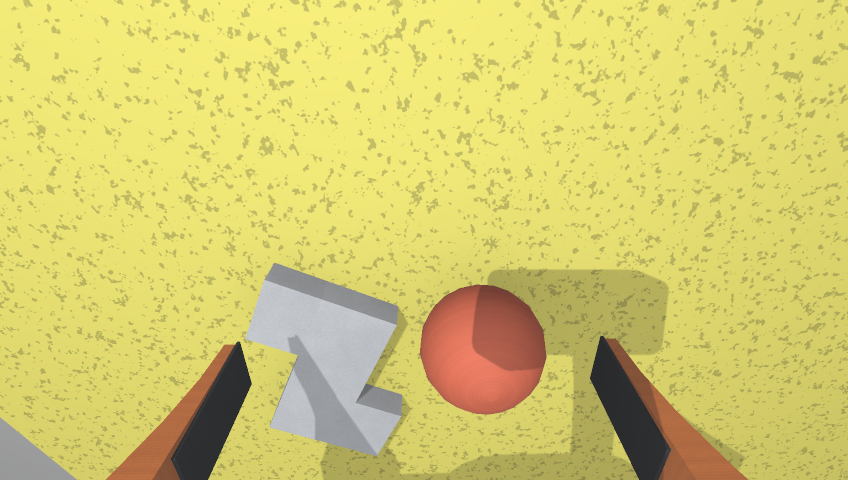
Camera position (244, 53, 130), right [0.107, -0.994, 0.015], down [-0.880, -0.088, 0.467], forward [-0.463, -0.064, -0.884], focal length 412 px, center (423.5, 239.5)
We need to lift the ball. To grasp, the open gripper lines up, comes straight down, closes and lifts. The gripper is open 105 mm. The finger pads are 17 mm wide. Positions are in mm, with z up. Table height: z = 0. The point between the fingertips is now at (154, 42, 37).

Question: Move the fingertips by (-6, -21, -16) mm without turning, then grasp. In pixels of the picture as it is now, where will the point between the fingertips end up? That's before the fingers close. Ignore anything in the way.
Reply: (478, 344)

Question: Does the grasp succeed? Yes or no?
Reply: Yes

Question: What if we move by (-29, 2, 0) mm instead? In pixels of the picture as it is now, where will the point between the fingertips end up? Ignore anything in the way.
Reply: (407, 423)

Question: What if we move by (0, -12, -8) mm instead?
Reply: (458, 344)

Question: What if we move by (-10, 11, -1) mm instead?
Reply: (383, 379)

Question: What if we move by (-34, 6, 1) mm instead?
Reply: (392, 434)

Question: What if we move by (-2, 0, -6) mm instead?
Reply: (420, 353)

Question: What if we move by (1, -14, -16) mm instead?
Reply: (461, 327)

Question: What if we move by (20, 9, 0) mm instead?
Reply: (397, 303)
